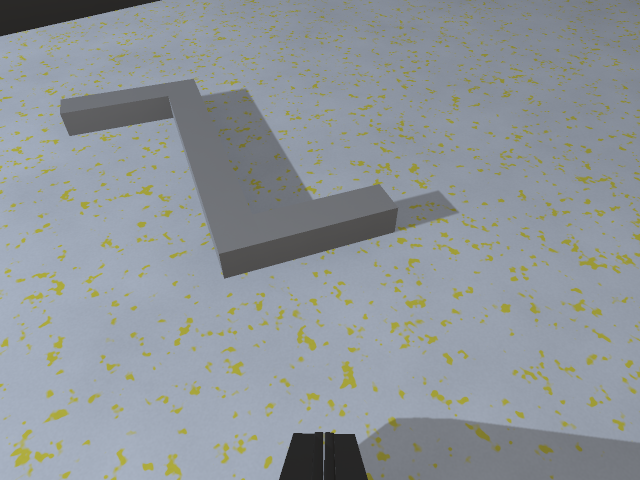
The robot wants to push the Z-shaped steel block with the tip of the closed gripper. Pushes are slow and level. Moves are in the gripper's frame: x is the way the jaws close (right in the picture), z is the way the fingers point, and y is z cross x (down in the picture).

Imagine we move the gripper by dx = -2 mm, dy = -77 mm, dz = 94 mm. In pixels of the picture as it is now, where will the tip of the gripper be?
[322, 169]

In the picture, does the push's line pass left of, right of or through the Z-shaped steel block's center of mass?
Right of it

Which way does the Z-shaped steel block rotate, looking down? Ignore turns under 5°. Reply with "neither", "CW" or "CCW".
CCW
